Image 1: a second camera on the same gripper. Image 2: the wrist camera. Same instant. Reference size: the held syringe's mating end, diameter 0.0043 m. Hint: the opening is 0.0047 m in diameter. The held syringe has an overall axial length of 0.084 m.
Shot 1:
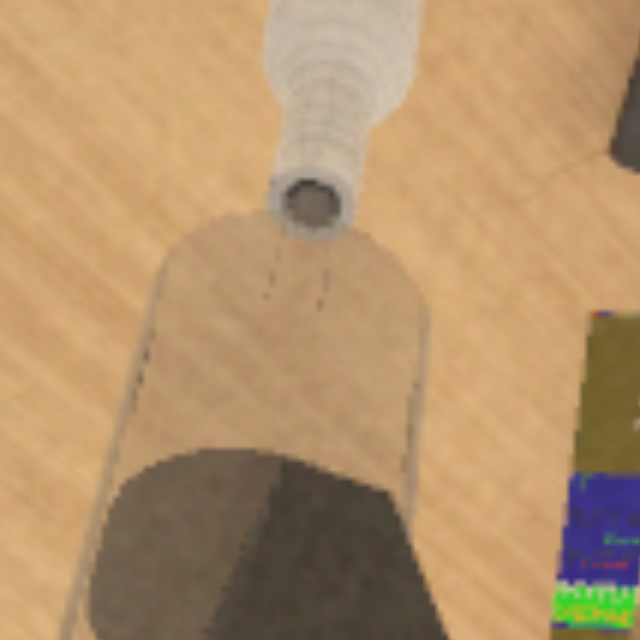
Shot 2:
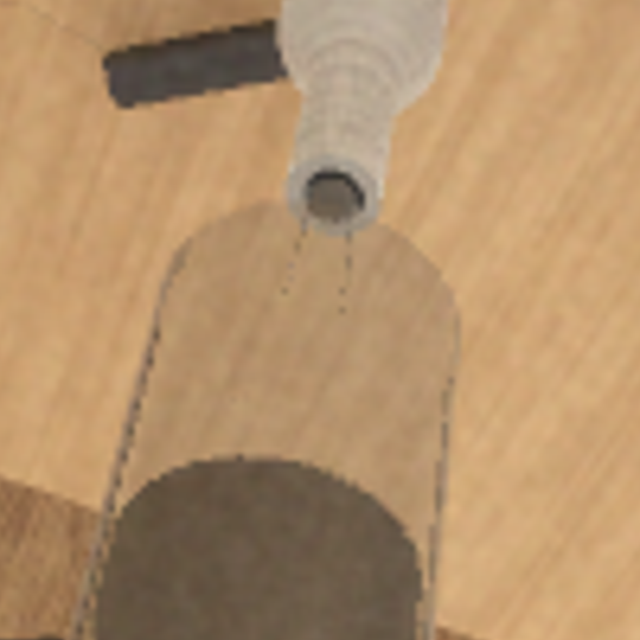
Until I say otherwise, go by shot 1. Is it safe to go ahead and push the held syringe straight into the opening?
Yes. It's lined up and straight, so push it straight in.
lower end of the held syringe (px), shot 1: (311, 205)
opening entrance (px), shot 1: (312, 204)
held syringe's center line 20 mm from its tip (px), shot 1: (282, 368)
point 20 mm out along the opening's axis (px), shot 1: (283, 367)
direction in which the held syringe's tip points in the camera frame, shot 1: [0.02, -0.74, 0.67]
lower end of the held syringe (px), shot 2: (333, 197)
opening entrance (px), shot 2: (333, 196)
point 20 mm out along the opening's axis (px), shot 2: (302, 370)
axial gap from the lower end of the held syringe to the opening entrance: 0 mm
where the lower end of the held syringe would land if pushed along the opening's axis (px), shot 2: (333, 196)
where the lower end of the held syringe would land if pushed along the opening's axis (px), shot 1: (312, 204)
